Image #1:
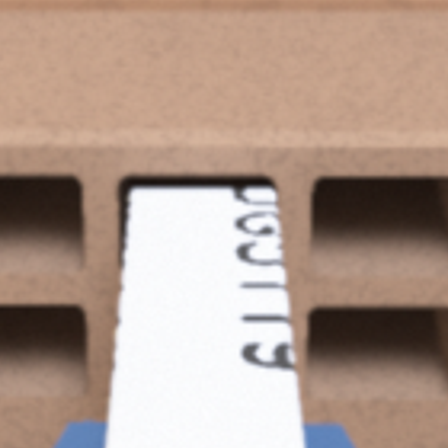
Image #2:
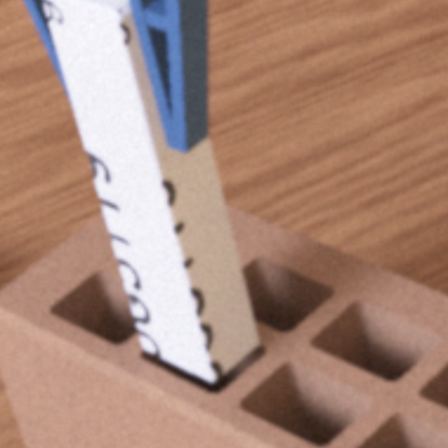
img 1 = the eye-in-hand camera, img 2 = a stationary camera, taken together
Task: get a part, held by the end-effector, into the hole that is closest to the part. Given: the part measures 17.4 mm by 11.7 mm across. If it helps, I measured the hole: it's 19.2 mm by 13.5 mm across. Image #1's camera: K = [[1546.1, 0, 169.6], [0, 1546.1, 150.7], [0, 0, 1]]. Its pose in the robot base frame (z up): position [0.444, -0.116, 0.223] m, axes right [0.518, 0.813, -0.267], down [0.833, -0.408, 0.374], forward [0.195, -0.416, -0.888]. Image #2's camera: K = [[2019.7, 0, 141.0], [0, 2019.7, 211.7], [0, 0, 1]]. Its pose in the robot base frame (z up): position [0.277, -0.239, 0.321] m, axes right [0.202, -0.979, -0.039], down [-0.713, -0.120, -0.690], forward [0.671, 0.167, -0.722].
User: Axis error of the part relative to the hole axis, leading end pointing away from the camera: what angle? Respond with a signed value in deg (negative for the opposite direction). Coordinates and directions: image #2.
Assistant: 0
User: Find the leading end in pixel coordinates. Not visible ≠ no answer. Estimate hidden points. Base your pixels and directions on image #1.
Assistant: (202, 230)
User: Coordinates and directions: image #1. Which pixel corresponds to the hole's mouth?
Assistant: (197, 225)
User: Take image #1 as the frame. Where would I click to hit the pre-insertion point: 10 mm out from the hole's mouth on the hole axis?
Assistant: (196, 262)
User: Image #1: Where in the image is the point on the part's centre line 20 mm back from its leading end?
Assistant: (203, 309)
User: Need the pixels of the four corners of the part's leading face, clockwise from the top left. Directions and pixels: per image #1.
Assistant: (138, 193), (267, 193), (265, 267), (139, 266)
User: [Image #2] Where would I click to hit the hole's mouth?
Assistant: (202, 352)
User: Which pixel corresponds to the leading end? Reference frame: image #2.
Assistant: (201, 348)
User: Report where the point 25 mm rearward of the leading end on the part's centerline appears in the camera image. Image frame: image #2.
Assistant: (170, 232)
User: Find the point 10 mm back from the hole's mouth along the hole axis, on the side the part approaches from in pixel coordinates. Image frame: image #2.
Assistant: (190, 307)
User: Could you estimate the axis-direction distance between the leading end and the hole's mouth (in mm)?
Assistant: 0.2
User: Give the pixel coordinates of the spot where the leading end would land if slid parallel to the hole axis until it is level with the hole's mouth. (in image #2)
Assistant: (202, 349)
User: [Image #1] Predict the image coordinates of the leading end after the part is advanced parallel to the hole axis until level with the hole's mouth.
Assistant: (202, 229)
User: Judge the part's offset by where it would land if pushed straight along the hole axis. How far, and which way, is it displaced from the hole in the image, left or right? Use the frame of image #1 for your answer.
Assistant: 0.7 mm right
